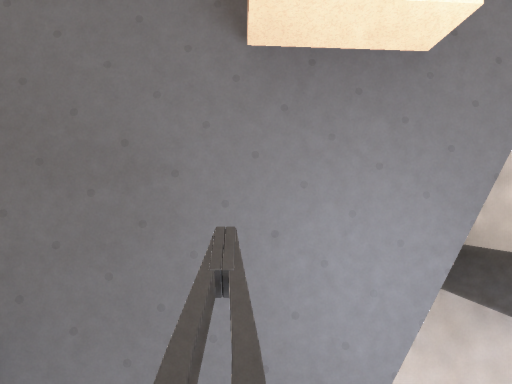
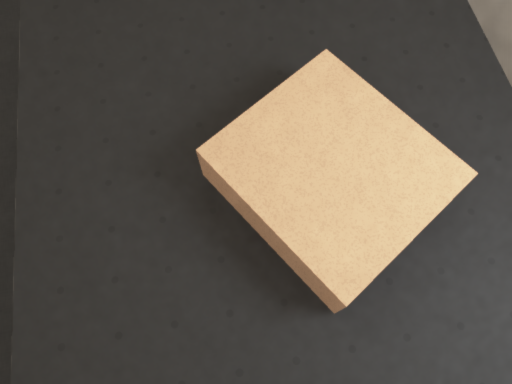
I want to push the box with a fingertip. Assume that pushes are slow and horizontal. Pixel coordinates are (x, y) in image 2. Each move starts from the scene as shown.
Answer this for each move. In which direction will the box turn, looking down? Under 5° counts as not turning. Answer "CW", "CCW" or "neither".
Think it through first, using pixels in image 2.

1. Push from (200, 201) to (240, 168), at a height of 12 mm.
Center of mass: (330, 174)
Looking along the push, its line passes 78 mm left of the center of mass.
Pushing on the left turns it clockwise.
Answer: CW

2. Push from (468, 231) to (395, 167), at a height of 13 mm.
Center of mass: (330, 174)
Looking along the push, its line passes 69 mm right of the center of mass.
Pushing on the right turns it counterclockwise.
Answer: CCW

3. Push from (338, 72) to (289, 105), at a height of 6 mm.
Center of mass: (330, 174)
Looking along the push, its line passes 106 mm right of the center of mass.
Pushing on the right turns it counterclockwise.
Answer: CCW
